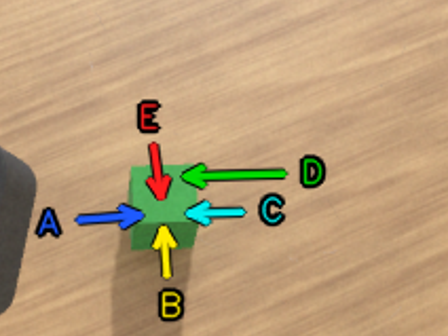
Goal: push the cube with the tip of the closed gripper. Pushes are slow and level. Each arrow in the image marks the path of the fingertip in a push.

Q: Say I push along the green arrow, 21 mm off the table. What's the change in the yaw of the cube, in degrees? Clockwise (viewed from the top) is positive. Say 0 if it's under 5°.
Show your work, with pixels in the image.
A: The push goes from [283, 173] to [185, 176].
In the image, it goes mostly left.
The center of mass is at [162, 207]. Projected to the push's height, it's at [164, 198].
The push's line passes above the center of mass.
Pushing left, above the center of mass, turns it counterclockwise.
Answer: -25
